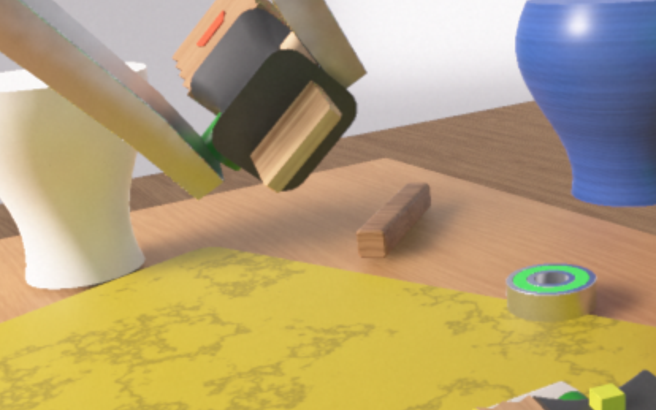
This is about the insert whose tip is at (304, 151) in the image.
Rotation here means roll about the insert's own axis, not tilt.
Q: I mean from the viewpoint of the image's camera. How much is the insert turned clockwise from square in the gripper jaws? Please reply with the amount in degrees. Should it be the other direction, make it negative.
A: -12.7

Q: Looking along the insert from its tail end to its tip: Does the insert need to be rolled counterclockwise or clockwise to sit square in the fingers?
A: Counterclockwise

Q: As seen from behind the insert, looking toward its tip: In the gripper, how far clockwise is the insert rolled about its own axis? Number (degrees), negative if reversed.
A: 12.7
